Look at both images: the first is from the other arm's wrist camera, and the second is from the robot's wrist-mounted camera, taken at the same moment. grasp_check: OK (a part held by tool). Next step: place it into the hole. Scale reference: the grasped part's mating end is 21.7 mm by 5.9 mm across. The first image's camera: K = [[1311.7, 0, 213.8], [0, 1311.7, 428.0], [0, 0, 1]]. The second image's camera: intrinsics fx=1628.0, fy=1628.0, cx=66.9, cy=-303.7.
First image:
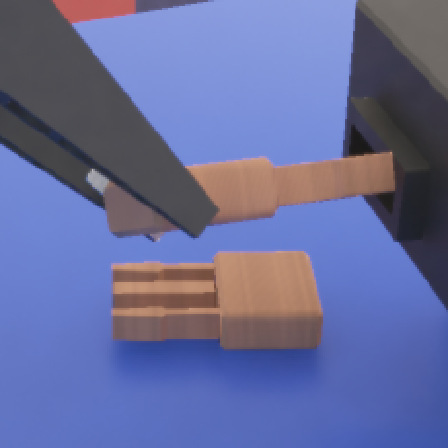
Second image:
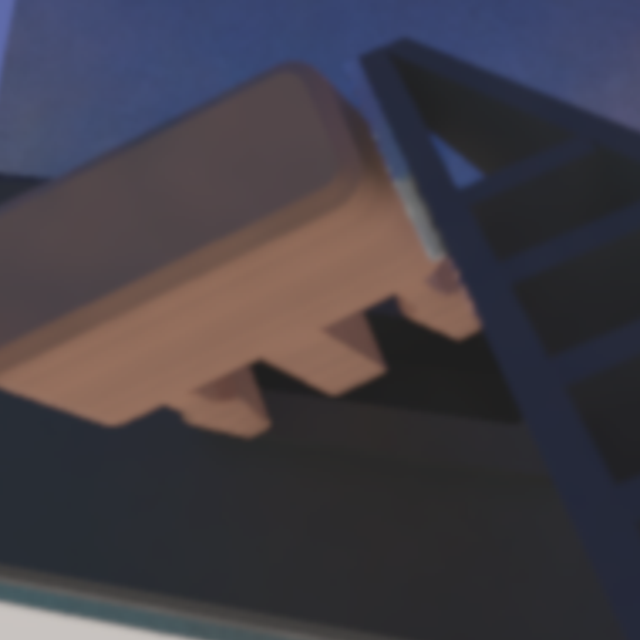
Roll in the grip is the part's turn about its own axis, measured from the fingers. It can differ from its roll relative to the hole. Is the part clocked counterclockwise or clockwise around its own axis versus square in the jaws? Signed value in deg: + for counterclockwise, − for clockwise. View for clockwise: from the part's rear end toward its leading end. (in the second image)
0
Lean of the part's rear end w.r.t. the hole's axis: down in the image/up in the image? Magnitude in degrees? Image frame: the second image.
0 degrees
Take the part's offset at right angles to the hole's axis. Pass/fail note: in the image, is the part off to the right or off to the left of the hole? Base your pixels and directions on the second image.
Off to the left
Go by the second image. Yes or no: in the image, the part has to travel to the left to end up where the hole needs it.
No
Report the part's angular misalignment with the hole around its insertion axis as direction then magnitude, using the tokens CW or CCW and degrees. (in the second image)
CCW 29
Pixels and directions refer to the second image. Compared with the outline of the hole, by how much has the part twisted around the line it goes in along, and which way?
Anticlockwise, 29°.
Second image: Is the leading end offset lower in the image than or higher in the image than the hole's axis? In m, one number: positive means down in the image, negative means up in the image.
-0.001
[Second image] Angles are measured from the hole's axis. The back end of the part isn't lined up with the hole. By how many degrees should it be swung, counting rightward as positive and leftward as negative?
+9°
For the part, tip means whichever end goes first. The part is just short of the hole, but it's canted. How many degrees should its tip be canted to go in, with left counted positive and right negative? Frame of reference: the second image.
+9°
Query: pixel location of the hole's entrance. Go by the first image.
[371, 168]
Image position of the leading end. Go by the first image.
[364, 176]
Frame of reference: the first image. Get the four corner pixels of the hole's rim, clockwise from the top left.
[351, 121], [396, 179], [392, 217], [348, 157]
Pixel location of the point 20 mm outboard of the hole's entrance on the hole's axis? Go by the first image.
[251, 177]
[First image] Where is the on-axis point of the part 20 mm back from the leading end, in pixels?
[250, 191]
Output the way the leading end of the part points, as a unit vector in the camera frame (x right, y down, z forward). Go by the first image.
[0.93, -0.18, 0.33]
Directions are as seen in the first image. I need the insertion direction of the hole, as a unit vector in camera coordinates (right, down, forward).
[0.97, -0.12, 0.20]
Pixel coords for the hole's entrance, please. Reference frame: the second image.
[374, 358]
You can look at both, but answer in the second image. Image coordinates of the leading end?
[346, 344]
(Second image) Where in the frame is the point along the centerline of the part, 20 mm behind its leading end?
[254, 288]
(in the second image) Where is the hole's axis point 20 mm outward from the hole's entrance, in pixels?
[332, 299]
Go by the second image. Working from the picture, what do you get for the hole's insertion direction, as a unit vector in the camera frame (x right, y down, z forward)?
[0.29, 0.52, 0.81]
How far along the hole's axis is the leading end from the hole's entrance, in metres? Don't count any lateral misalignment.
0.002 m
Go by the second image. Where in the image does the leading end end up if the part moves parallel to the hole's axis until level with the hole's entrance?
[349, 348]
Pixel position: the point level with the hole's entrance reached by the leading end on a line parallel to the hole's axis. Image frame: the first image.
[374, 175]
